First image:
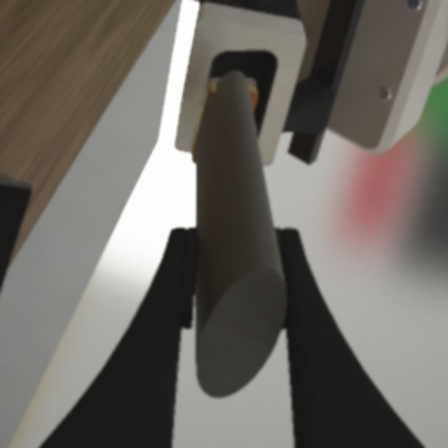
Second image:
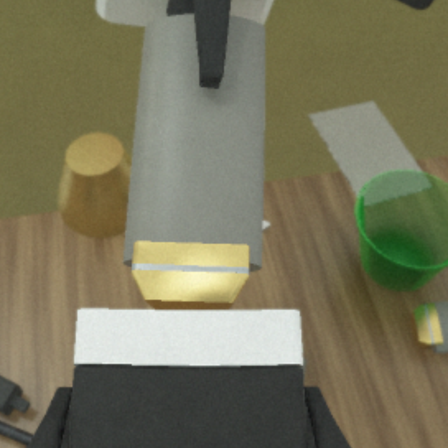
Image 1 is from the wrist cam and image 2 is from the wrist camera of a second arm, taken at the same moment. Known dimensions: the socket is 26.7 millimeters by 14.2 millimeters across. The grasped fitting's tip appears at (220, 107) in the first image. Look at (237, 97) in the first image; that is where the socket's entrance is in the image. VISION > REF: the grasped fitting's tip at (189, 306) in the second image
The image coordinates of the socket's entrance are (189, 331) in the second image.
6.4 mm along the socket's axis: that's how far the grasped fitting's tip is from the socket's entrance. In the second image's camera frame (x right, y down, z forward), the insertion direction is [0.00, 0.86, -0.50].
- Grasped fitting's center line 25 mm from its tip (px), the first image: (224, 165)
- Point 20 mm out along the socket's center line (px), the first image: (236, 141)
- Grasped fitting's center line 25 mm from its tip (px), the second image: (195, 195)
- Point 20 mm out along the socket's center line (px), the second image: (189, 237)
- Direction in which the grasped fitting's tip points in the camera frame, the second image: [-0.05, 0.89, -0.46]
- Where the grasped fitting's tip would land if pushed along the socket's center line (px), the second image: (189, 337)
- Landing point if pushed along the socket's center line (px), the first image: (221, 94)
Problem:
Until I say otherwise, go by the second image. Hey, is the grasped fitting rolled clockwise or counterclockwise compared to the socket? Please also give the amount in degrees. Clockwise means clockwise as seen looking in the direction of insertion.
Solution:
Clockwise, 3°
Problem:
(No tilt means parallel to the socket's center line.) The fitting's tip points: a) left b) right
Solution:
a
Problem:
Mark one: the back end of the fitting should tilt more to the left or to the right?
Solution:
left
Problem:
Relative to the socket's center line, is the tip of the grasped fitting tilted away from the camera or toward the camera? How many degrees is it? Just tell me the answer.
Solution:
Away, 3°
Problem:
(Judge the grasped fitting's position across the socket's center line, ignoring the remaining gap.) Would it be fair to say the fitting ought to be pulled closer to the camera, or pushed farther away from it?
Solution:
pulled
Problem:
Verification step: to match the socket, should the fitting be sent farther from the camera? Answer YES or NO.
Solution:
NO
